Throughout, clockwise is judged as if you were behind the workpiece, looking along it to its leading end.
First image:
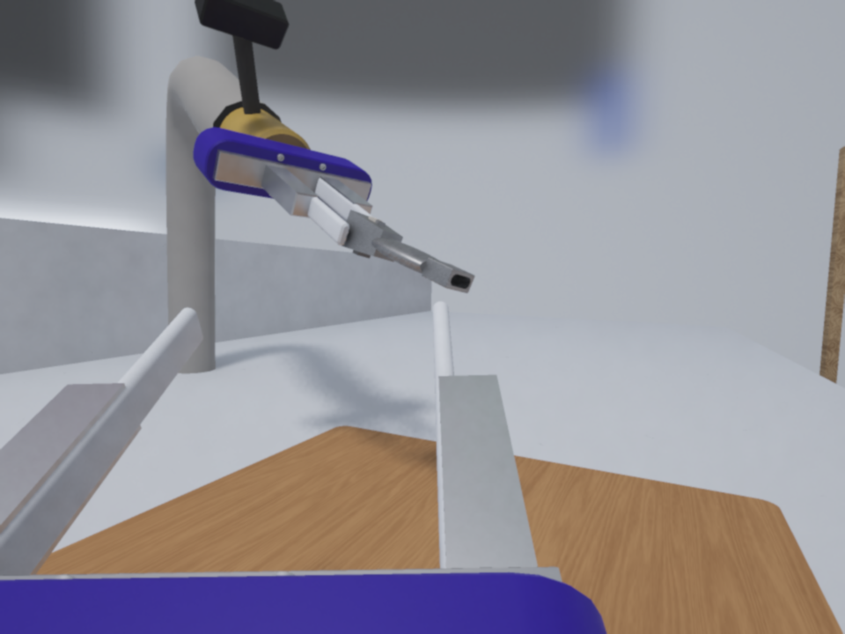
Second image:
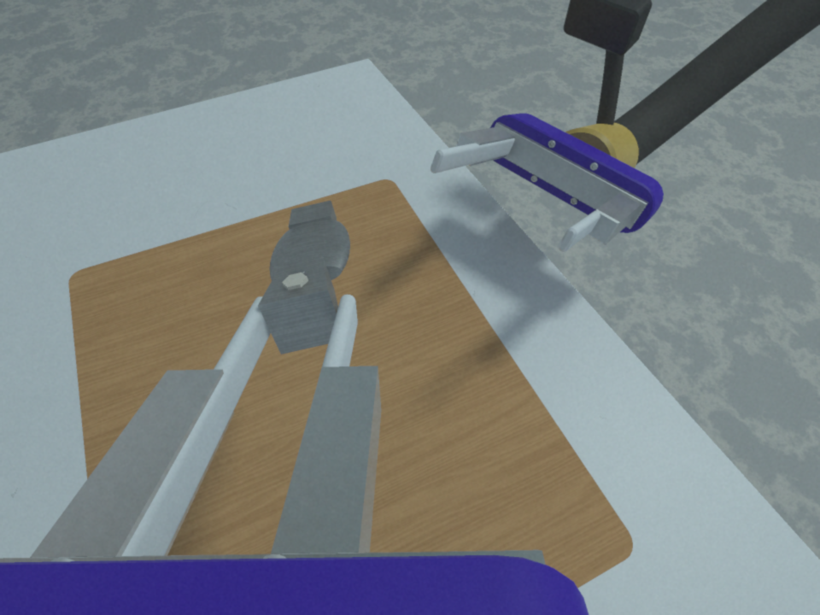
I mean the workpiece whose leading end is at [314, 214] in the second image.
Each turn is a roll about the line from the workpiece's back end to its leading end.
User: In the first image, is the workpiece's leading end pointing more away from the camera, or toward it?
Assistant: toward

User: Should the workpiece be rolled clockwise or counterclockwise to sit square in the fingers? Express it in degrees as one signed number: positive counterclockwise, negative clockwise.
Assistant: -9
